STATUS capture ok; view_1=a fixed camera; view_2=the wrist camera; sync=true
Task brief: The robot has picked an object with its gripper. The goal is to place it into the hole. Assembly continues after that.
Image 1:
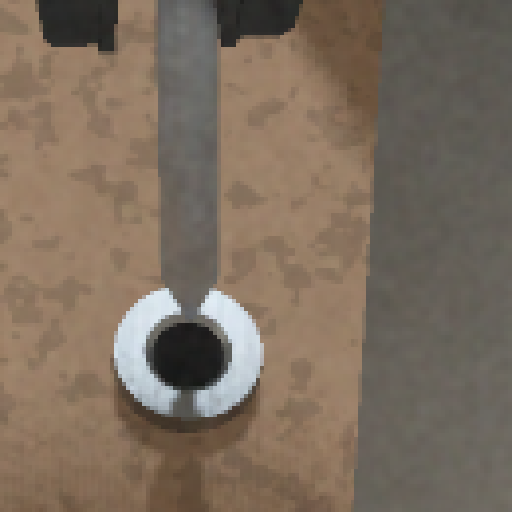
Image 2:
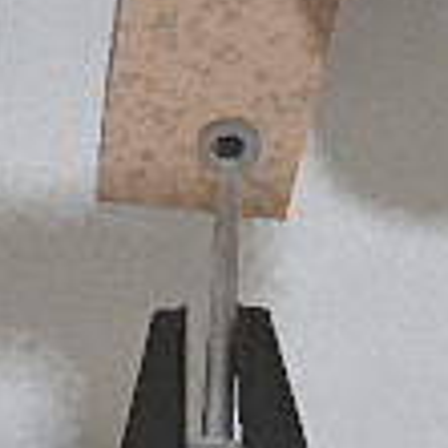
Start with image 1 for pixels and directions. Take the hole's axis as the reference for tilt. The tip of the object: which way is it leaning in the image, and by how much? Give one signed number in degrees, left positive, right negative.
-4°

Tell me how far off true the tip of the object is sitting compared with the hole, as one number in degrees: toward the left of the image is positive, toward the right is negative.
-4°

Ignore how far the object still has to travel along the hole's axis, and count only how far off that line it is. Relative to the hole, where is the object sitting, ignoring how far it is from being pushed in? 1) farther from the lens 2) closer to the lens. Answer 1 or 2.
1

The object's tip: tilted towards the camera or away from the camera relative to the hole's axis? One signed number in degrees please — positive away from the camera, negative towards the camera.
-4

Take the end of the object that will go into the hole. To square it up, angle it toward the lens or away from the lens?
Away from the lens
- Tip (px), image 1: (190, 316)
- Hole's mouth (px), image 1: (188, 351)
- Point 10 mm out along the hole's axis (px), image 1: (196, 275)
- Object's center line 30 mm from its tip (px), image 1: (186, 32)
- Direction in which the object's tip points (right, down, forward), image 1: [0.01, 0.62, 0.79]
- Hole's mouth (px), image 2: (229, 150)
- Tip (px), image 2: (229, 159)
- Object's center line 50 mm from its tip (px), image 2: (218, 429)
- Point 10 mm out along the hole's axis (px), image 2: (230, 196)
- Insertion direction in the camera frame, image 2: [0.00, -0.56, 0.83]
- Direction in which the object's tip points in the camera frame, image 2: [0.06, -0.49, 0.87]
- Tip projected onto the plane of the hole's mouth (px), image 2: (229, 146)
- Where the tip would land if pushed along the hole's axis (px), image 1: (187, 339)
